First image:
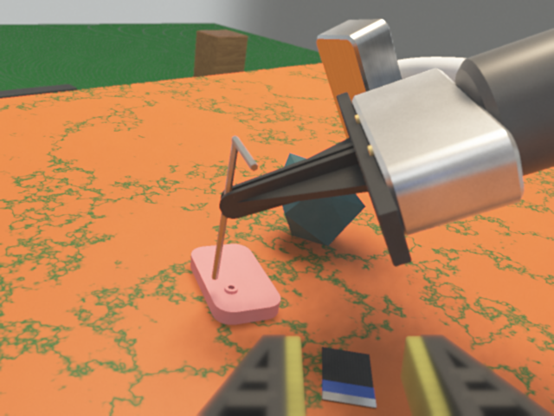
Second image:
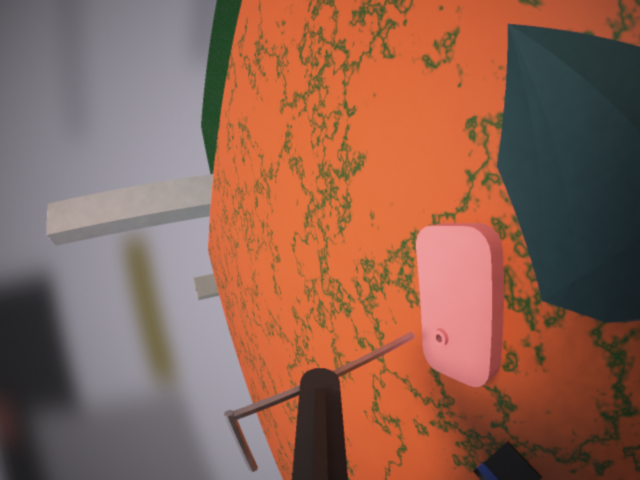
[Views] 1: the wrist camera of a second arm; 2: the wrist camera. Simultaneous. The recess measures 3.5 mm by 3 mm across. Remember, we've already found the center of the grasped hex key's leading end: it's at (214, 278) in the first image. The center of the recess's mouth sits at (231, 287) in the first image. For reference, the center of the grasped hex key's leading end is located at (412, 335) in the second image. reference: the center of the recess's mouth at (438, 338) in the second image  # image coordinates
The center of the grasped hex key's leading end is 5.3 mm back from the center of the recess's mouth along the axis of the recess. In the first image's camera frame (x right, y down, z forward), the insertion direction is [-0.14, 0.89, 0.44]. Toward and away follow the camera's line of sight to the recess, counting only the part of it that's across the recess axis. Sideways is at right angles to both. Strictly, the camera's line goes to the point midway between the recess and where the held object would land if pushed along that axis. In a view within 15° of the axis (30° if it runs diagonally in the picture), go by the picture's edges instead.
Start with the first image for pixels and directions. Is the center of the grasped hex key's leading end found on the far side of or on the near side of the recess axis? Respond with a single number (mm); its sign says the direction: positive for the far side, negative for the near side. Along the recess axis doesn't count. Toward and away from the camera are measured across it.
-2
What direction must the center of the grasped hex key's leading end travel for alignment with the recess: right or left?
Right
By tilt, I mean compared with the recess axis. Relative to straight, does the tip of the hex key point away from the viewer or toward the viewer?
away
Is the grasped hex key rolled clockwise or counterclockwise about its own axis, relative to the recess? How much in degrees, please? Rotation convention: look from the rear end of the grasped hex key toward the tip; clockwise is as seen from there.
Can't tell exactly from this view: somewhere between 11.0° clockwise and 24.0° counterclockwise. I'd look again from closer, or from another side.
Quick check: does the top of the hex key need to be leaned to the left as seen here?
Yes.
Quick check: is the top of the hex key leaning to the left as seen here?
No.
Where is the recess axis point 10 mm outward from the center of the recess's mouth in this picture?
(233, 269)
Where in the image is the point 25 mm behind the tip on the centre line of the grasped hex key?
(221, 232)
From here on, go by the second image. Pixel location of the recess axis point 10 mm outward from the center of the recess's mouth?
(418, 348)
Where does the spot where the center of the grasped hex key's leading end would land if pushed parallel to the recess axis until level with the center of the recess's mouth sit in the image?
(422, 330)
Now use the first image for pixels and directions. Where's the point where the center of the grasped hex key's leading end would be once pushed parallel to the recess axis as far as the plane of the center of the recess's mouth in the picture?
(213, 288)
